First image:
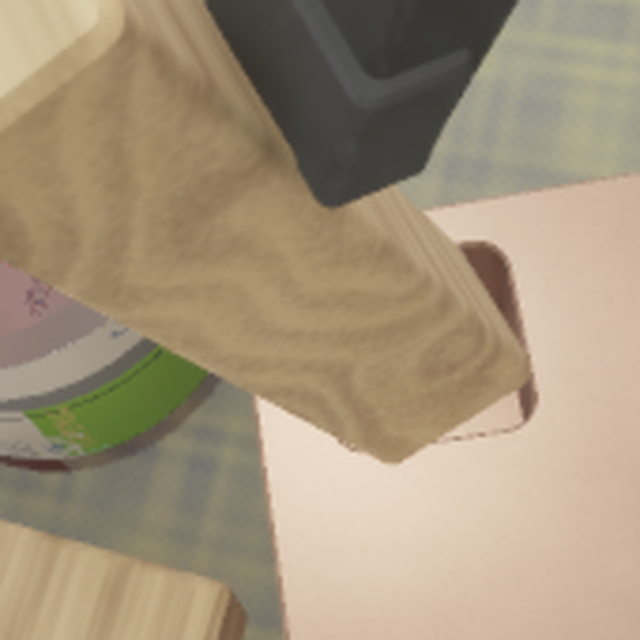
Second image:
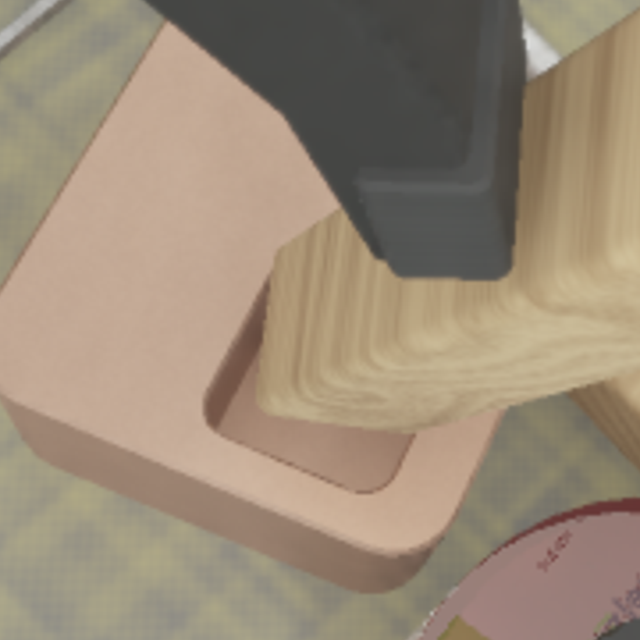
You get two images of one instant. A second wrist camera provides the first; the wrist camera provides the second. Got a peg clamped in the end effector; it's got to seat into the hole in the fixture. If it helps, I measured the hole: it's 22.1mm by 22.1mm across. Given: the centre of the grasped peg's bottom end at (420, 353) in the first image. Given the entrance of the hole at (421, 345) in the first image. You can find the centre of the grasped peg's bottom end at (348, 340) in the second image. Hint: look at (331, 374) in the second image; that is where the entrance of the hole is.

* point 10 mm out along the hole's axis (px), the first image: (418, 315)
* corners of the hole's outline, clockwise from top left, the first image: (309, 271), (501, 239), (539, 423), (338, 454)
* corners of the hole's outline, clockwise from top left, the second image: (285, 251), (460, 330), (380, 500), (194, 420)
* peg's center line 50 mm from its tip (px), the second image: (543, 252)
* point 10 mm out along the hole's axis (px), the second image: (336, 351)
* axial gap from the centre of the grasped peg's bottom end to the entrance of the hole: 5.8 mm
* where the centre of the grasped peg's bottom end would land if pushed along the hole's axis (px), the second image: (345, 353)
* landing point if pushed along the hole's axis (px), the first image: (422, 369)

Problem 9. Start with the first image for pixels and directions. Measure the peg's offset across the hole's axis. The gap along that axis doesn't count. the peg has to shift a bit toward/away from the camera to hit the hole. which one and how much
away, 2.9 mm

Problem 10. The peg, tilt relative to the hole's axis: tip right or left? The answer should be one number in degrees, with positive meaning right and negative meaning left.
+17

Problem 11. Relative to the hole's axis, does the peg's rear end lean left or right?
left

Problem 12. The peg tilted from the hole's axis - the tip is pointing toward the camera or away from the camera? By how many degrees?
away, 2°

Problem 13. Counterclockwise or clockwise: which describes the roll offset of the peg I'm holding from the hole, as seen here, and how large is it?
Counterclockwise, 20°.

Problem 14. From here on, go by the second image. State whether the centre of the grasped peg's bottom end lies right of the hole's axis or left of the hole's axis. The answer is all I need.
right

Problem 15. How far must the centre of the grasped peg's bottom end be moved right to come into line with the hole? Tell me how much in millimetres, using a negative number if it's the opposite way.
-1.0

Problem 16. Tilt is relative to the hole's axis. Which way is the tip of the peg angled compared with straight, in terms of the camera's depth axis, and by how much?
Away from the camera, 3°

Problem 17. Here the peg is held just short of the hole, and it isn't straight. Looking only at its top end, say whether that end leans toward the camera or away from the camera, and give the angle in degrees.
Toward the camera, 3°
